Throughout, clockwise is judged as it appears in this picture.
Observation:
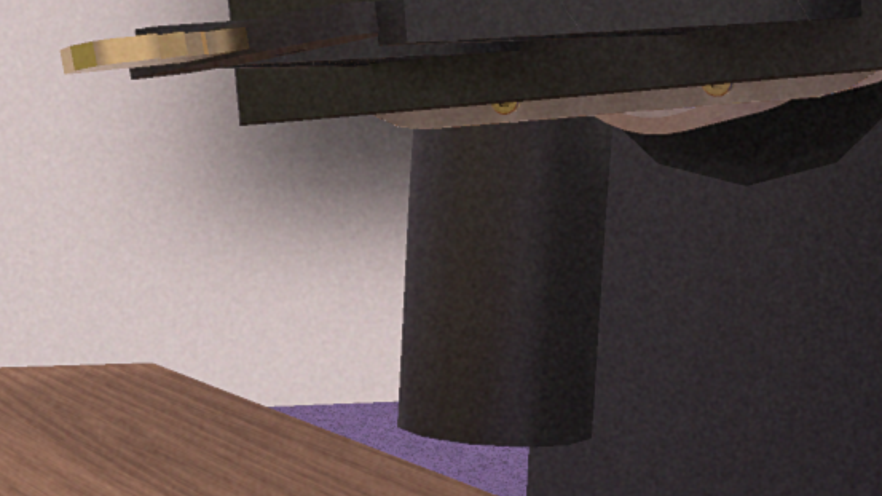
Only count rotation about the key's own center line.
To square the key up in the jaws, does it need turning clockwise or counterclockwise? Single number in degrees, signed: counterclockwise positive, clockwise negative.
-5
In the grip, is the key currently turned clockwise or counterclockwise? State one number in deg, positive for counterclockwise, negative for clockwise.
5
